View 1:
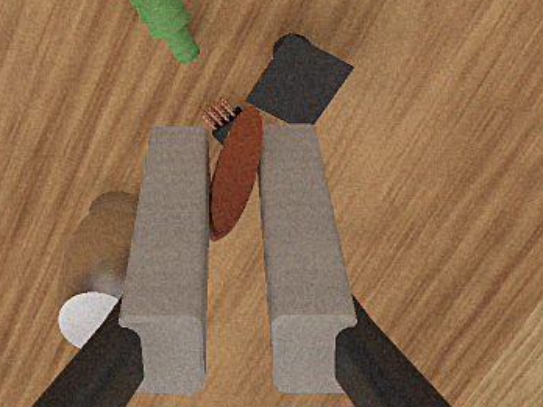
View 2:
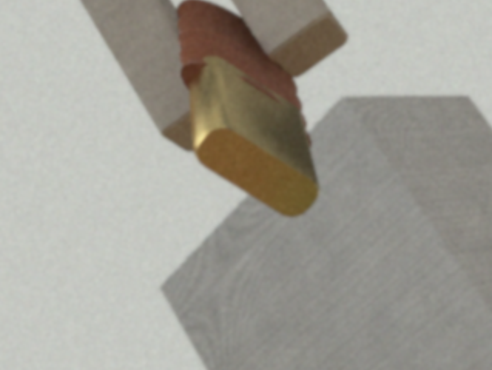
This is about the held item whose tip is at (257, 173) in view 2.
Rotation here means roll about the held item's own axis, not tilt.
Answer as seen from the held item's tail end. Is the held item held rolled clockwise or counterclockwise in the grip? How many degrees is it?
Clockwise, 18°
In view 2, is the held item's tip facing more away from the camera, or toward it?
Toward
